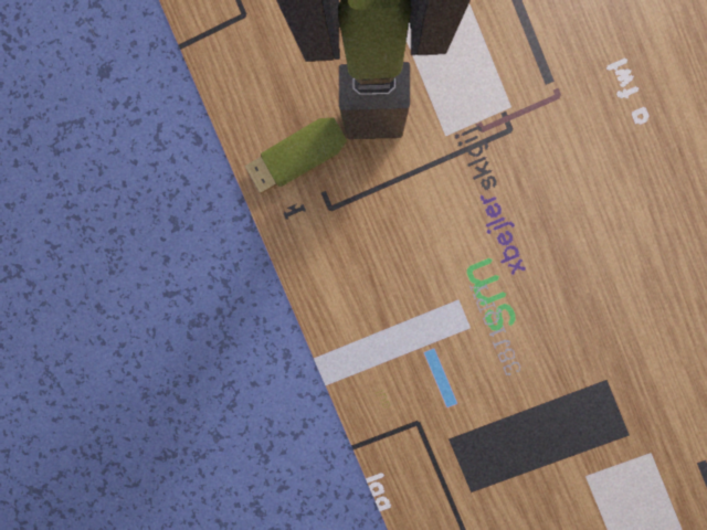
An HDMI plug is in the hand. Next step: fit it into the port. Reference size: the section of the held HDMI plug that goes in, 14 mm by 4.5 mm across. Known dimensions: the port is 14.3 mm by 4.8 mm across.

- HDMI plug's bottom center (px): (375,76)
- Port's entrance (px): (374,86)
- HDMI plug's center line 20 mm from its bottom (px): (374,49)
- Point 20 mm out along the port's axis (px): (373,58)
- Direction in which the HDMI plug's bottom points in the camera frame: [0.06, -0.11, 0.99]
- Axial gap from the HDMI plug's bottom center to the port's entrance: 7.7 mm
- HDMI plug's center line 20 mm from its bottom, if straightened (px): (374,45)
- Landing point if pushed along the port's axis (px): (375,86)
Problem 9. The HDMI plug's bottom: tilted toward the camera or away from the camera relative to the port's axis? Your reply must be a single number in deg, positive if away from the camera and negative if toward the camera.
+3
